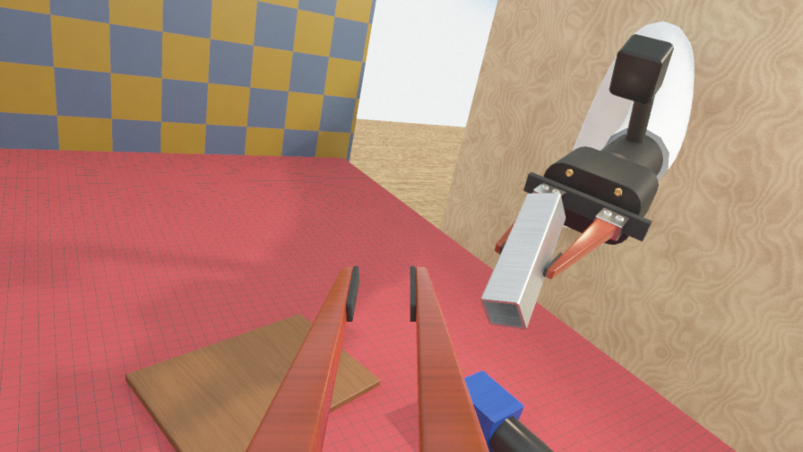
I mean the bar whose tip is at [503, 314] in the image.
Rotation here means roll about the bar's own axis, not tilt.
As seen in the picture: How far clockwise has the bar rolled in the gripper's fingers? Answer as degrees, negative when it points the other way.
-19.6
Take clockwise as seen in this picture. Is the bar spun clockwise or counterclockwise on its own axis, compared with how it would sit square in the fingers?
counterclockwise
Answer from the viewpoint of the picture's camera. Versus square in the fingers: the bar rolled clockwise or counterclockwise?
counterclockwise
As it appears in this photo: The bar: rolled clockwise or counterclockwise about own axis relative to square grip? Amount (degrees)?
19.6° counterclockwise
